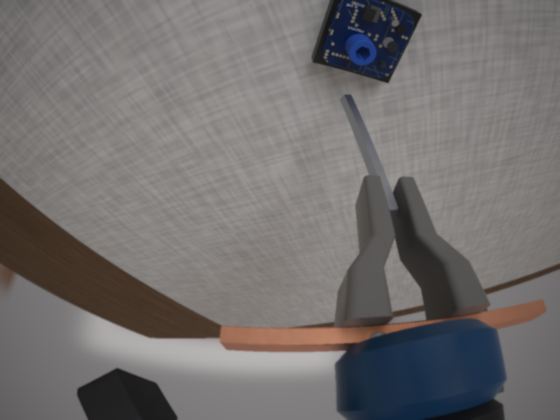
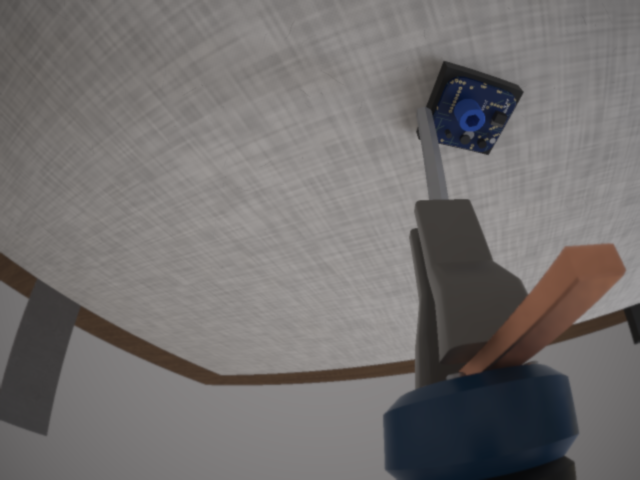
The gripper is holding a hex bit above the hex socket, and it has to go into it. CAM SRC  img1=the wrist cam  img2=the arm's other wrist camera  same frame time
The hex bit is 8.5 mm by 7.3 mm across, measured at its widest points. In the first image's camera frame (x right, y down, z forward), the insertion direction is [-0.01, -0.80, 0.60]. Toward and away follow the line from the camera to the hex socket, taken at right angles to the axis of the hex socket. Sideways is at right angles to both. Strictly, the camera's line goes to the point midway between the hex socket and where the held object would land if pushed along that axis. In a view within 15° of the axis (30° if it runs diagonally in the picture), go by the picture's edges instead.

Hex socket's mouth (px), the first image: (363, 53)
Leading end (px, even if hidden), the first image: (346, 98)
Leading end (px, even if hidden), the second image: (423, 112)
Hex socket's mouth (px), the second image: (472, 120)
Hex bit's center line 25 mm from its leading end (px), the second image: (429, 144)
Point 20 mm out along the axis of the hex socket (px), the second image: (483, 143)
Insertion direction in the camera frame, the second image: [0.03, -0.80, 0.59]
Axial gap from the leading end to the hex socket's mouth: 2.1 mm
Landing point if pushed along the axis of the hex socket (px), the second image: (422, 110)
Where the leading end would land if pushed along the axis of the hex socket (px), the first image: (345, 97)

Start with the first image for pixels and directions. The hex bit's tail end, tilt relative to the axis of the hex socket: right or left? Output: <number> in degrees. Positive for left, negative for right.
-2

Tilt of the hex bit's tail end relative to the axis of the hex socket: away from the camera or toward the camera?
Away

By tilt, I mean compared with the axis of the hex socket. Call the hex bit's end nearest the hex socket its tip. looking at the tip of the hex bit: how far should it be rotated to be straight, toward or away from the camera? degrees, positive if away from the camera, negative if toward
+6°

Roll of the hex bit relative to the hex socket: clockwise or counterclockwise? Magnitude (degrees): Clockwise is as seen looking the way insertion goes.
Counterclockwise, 13°

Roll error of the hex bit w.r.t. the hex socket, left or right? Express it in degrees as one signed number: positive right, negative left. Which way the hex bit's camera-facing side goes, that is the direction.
-13

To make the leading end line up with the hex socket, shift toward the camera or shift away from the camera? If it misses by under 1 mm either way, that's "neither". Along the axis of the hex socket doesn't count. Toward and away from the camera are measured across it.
Toward

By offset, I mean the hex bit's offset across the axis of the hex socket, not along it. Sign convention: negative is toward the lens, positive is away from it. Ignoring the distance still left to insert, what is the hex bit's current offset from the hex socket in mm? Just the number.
22.5

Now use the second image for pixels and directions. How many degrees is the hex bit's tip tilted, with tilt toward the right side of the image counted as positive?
6°
